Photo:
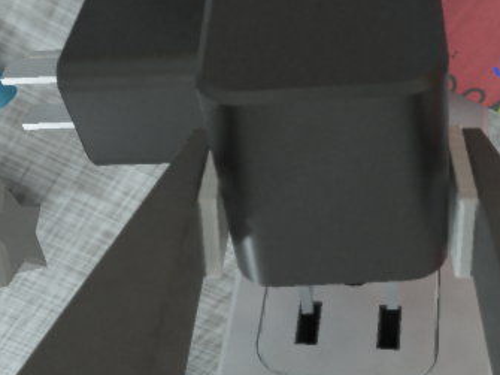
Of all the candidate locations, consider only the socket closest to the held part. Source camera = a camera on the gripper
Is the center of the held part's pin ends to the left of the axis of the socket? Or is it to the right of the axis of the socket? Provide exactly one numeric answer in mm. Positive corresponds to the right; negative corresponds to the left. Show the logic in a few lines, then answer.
Tip at (349, 269), socket at (351, 298)
Gap along the axis ≈ 7.5 mm
Pushed straight in, it lands at (350, 298)
Its miss has a component of 0.8 px to the left
Scale that way ≈ 6.23 px/mm
Offset = 0.8 / 6.23 = 0.1 mm
Final answer: -0.1
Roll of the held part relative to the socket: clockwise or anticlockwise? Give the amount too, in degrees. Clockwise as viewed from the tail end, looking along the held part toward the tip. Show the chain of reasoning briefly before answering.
Across its tip, its midline runs from (304, 271) to (395, 267)
Matched to the socket, that would run from (304, 268) to (395, 270)
So it's rolled about 5° anticlockwise
Final answer: anticlockwise, 5°
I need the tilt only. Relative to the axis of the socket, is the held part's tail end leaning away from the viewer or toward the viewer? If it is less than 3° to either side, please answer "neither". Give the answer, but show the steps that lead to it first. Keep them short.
Tip at (349, 269)
50 mm back along its center line: (321, 5)
If it were straight, that would be at (341, 6)
The difference has a component of 1.6 px away from the viewer
At about 5.05 px/mm, that's 1.6 / 5.05 = 0.3 mm
Its tail end leans asin(0.3 / 50) = 0° that way
Final answer: neither
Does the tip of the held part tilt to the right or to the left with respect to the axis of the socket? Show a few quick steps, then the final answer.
Tip at (349, 269)
50 mm back along its center line: (321, 5)
If it were straight, that would be at (341, 6)
The difference has a component of 20.4 px to the left
At about 8.38 px/mm, that's 20.4 / 8.38 = 2.4 mm
Its tail end leans asin(2.4 / 50) = 3° that way, so its tip points to the right
Final answer: right
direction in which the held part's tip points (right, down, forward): [0.08, 0.70, 0.71]
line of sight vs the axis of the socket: 37°
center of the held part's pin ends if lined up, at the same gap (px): (350, 269)
